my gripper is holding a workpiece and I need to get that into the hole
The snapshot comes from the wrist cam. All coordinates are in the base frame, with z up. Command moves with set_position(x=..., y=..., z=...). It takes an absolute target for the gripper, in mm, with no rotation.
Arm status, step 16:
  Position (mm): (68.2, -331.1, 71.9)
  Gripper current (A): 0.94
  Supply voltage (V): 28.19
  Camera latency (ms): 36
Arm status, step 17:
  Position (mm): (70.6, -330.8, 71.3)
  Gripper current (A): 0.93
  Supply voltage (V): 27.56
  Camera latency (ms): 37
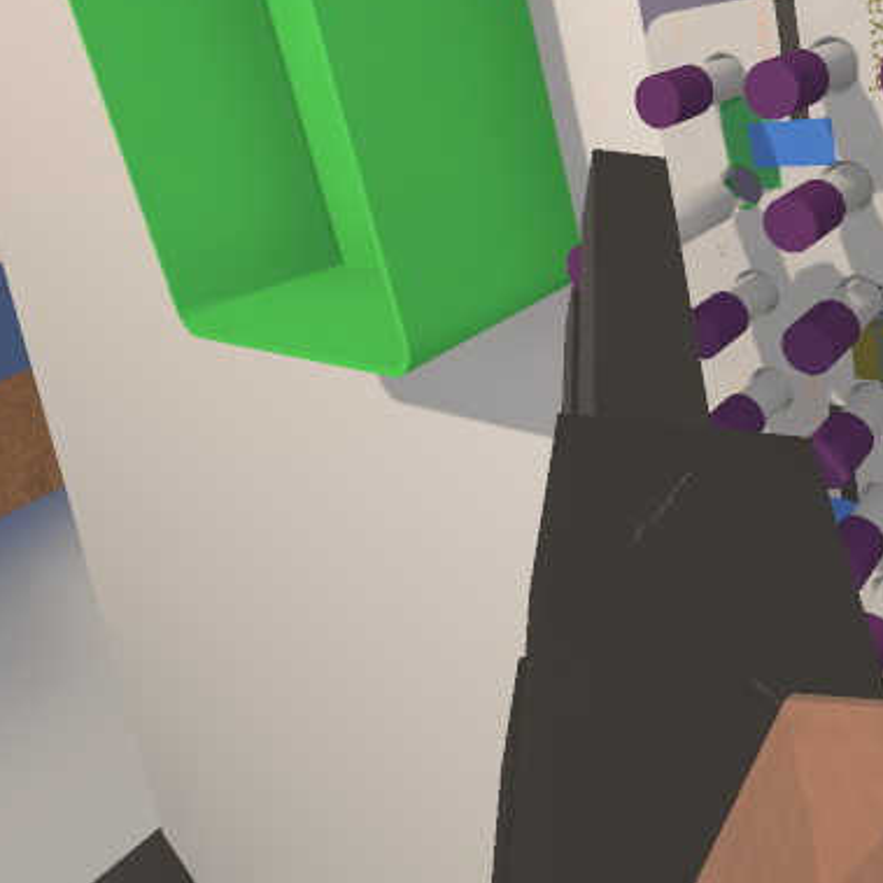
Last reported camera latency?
37 ms
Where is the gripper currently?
(70.6, -330.8, 71.3)
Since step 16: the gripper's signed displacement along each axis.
(2.4, 0.3, -0.6)
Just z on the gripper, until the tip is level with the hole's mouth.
set_position(x=70.6, y=-330.8, z=63.5)
